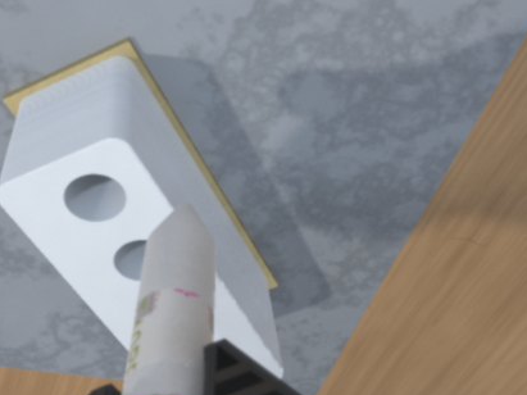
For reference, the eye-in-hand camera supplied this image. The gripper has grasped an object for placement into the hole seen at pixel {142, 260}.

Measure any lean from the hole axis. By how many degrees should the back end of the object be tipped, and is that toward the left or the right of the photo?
6°, toward the right.
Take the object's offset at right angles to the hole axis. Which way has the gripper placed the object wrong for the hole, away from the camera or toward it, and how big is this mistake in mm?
Toward the camera, 34.5 mm.
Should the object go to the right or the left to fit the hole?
It should go to the left.
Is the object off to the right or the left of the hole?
It's off to the right.
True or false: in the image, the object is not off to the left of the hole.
True
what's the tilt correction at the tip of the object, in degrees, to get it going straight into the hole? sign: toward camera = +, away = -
+3°
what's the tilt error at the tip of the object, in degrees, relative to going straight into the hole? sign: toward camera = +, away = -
-3°
